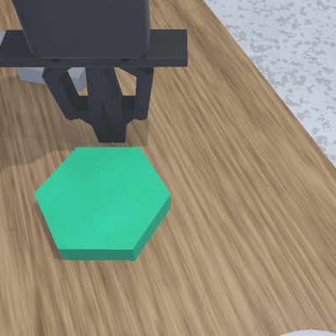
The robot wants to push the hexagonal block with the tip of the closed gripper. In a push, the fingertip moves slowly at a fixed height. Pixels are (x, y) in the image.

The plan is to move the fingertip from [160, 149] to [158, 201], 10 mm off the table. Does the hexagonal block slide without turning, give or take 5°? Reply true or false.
false
